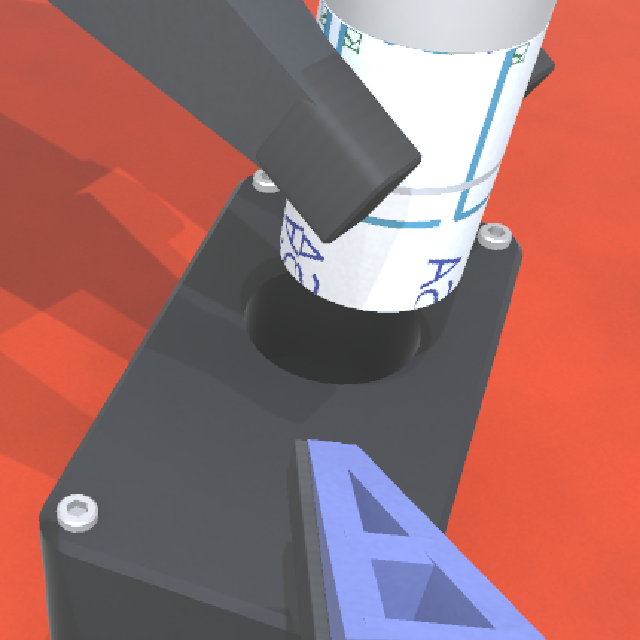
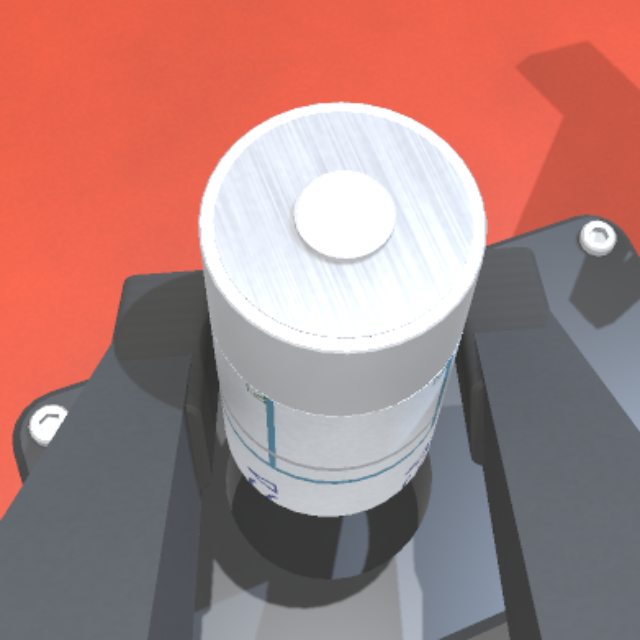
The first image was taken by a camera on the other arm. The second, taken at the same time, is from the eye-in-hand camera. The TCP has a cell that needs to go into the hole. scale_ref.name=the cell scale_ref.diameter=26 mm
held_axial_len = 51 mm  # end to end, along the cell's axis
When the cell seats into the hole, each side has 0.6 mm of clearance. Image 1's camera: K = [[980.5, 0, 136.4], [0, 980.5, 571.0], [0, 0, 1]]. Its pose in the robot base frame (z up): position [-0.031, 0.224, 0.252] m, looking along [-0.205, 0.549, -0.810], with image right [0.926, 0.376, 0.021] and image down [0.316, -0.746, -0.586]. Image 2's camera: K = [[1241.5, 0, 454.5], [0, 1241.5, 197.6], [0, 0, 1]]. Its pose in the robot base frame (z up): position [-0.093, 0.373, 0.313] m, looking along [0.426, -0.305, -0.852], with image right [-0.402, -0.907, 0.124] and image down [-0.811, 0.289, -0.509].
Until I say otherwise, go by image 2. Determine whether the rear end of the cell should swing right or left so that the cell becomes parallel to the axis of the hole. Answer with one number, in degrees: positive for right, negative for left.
1

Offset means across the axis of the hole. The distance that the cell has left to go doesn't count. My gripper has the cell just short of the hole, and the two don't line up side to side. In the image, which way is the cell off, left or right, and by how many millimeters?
Left, 0.8 mm

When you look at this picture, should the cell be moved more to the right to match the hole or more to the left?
right

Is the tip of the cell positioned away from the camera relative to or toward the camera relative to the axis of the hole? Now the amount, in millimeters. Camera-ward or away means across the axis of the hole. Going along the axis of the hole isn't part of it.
Away, 3.2 mm

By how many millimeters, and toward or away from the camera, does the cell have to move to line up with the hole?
3.2 mm toward the camera.

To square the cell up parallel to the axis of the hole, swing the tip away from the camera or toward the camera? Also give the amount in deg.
Toward, 1°

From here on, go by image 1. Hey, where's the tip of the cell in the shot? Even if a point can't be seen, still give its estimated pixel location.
x=370, y=255

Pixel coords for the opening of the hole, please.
x=332, y=323

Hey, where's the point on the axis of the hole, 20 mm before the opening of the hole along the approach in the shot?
x=358, y=209

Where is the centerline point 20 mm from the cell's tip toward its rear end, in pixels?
x=404, y=120

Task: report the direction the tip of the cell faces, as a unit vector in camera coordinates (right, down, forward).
[-0.02, 0.60, 0.80]

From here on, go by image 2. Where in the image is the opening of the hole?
x=330, y=475

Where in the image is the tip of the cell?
x=330, y=414

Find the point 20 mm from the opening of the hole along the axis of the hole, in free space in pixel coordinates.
x=336, y=421

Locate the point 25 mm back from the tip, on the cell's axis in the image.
x=336, y=332

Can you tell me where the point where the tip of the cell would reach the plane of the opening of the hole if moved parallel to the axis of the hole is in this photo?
x=326, y=451

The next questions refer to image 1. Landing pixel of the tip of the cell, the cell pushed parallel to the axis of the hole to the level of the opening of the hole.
x=351, y=331

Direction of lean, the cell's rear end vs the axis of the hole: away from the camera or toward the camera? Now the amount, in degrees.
Away, 1°

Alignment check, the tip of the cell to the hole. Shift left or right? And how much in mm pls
Left, 3.1 mm

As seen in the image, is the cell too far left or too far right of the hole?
Too far right
